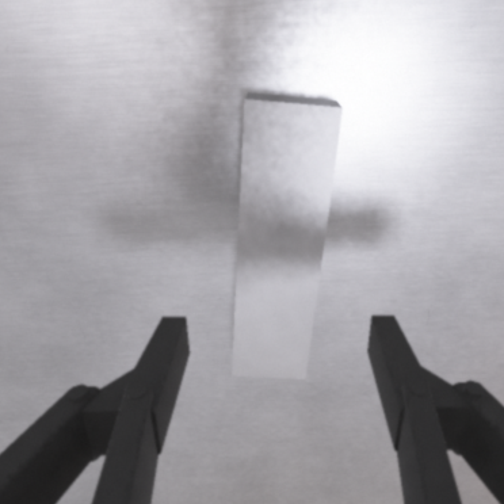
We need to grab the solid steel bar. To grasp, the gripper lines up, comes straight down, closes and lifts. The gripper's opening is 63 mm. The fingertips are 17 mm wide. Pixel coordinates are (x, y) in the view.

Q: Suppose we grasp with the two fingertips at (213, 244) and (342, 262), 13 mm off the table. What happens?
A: It's held firmly, and lifts cleanly.
